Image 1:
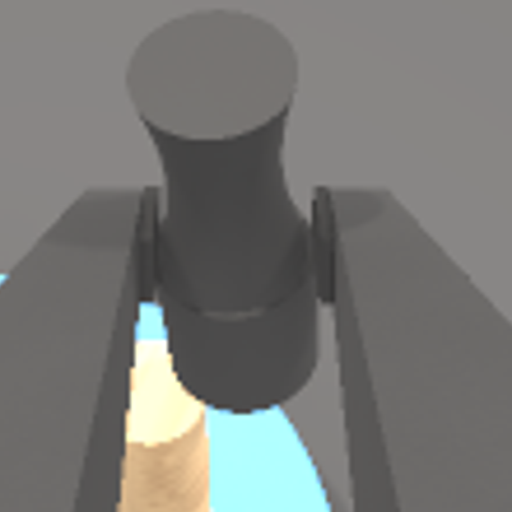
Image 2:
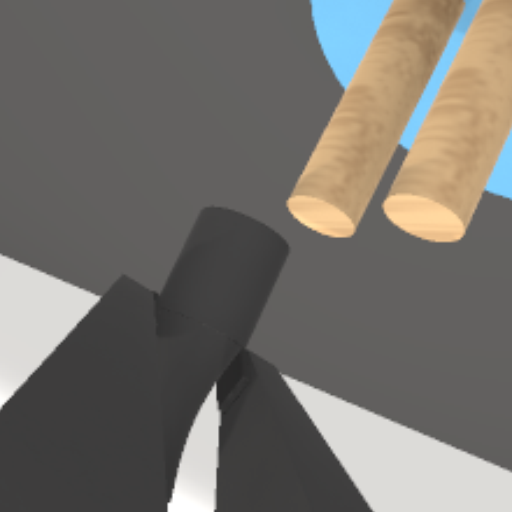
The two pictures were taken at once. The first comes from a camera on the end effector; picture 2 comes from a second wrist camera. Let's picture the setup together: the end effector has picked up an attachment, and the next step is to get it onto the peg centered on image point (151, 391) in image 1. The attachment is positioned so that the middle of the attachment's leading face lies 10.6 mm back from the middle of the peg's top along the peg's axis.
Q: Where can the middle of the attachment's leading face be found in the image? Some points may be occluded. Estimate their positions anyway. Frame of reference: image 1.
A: (244, 346)
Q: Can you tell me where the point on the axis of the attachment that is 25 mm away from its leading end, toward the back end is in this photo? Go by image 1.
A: (230, 227)
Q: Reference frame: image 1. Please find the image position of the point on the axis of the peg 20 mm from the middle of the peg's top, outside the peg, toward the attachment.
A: (144, 313)
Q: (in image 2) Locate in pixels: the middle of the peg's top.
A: (320, 217)
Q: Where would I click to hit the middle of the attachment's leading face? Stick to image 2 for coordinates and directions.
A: (245, 230)
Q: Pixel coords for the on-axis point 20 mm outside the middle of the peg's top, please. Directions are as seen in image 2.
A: (275, 304)
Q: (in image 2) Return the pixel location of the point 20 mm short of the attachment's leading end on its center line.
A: (200, 325)
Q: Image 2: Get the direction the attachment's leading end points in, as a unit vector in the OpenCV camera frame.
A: [0.42, -0.89, 0.17]
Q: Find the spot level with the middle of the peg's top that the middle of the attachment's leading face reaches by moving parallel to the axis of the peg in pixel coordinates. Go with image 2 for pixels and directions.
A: (269, 184)
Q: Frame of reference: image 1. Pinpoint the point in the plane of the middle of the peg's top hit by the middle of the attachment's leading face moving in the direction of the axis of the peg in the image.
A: (243, 386)
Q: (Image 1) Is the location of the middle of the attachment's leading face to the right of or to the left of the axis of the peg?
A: right
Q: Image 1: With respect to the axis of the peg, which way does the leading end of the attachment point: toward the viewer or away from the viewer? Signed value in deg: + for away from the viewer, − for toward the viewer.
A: -4
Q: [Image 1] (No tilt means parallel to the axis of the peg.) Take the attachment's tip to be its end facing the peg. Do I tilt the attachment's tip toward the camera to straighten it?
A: No.
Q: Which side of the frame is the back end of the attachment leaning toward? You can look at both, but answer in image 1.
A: Left
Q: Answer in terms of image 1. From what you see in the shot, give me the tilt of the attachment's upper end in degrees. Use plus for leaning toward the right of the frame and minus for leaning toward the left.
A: -4°
